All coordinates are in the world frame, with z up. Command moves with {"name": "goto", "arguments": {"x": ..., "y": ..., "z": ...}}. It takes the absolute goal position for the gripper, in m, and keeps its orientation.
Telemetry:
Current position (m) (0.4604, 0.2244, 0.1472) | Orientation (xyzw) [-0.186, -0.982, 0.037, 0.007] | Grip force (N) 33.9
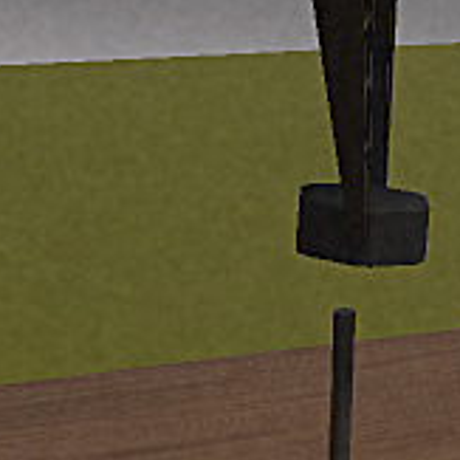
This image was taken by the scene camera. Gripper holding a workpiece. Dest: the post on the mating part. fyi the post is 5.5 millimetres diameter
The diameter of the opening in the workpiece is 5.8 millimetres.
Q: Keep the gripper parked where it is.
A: {"name": "goto", "arguments": {"x": 0.4604, "y": 0.2244, "z": 0.1472}}
